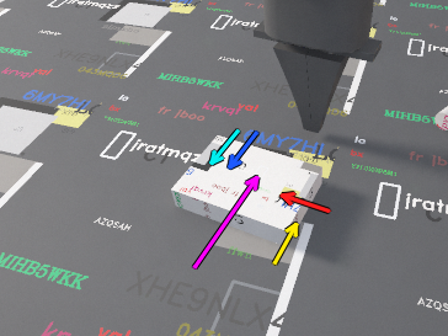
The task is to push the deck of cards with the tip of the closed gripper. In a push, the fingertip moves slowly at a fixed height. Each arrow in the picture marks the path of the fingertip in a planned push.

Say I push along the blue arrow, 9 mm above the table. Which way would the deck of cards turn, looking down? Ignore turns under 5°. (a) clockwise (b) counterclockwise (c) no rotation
b

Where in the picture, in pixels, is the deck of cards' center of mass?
[249, 186]
